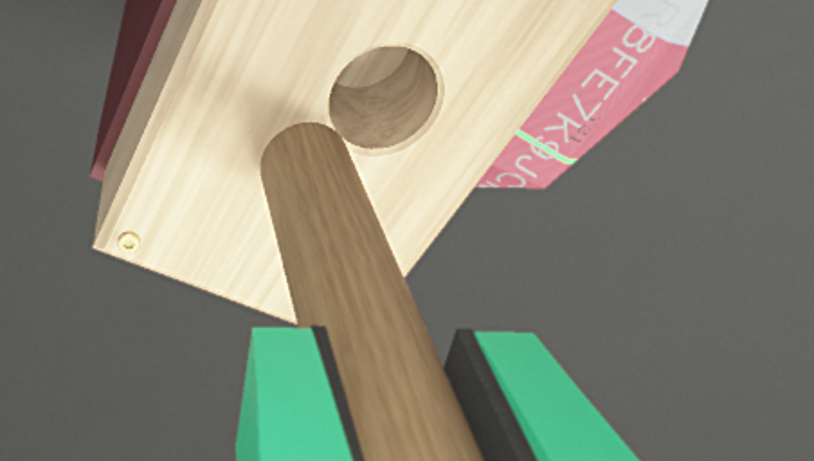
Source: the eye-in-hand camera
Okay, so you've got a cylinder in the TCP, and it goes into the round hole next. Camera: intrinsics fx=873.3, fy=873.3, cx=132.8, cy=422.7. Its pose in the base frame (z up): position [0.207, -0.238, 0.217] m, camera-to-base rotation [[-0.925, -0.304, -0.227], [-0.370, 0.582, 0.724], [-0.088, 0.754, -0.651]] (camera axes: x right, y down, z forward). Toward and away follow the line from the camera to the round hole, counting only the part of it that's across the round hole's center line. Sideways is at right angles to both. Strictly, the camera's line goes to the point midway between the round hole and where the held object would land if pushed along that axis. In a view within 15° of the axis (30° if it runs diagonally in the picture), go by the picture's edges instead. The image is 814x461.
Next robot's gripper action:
Swing the cylinder's tail end 4° left, pivoting on its leading end. Move the cylinder 14.7 mm right and 4.6 mm to the near side. Then guide it straight in.

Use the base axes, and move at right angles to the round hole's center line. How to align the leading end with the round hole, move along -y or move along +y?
-y

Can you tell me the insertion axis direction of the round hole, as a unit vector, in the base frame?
[0.00, 0.08, -1.00]

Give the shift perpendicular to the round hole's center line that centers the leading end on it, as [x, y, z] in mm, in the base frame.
[-7.4, -13.4, -1.1]

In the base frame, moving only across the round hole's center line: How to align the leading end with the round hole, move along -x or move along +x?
-x

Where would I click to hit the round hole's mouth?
[383, 101]

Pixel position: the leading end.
[302, 161]

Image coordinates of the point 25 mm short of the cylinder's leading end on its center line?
[327, 235]

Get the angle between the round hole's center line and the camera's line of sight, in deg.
27°

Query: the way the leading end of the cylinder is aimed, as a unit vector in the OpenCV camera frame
[0.00, -0.66, 0.75]

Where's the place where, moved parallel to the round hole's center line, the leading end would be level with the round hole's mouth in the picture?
[301, 154]
